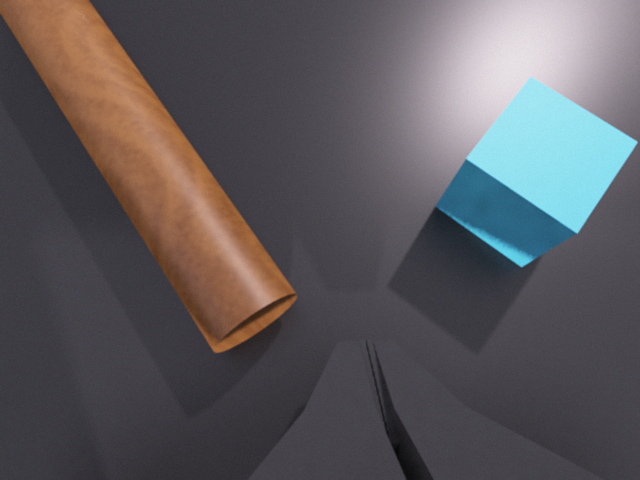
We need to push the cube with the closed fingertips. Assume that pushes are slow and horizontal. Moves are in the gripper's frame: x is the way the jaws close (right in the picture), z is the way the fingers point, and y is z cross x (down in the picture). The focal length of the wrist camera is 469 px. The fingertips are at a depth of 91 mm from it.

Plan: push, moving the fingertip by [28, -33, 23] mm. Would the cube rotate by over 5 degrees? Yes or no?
Yes

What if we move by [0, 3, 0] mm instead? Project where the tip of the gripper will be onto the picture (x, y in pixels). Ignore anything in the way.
[364, 370]

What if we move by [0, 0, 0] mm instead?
[366, 356]

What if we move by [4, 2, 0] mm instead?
[386, 364]

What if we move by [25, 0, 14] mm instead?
[470, 319]
